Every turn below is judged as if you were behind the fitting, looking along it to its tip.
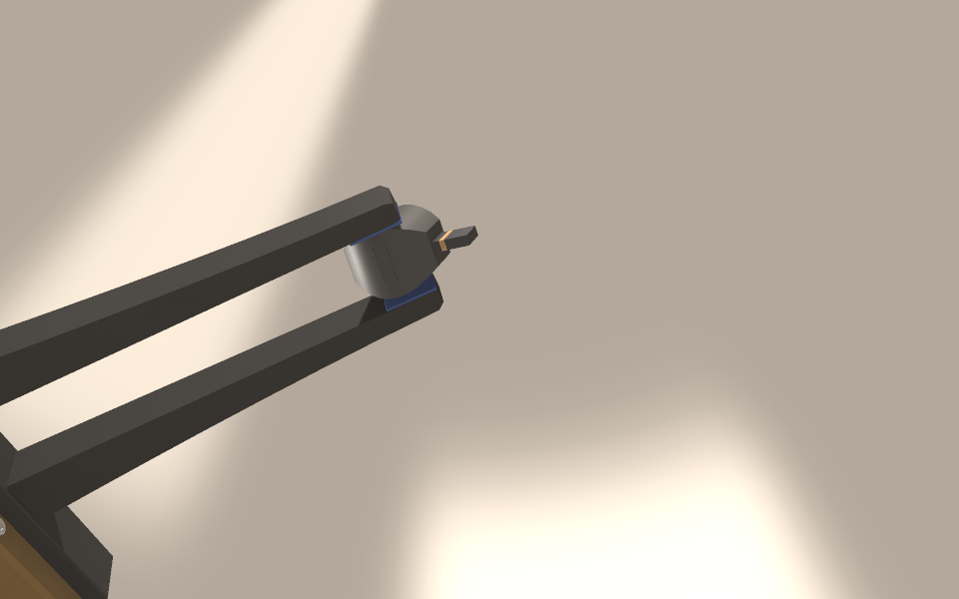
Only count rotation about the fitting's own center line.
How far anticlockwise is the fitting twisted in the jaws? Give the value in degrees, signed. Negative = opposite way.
18
